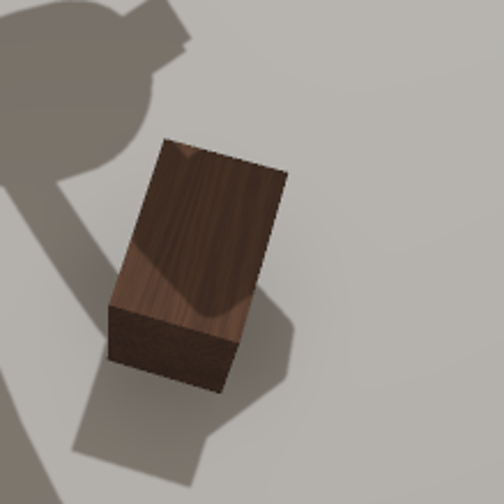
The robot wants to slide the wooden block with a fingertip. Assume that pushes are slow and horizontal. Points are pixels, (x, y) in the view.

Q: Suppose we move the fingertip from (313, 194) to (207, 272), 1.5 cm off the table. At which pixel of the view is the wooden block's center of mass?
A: (193, 270)

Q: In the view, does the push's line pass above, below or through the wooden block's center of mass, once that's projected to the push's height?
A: Through it

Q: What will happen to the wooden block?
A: It slides along with almost no turn.
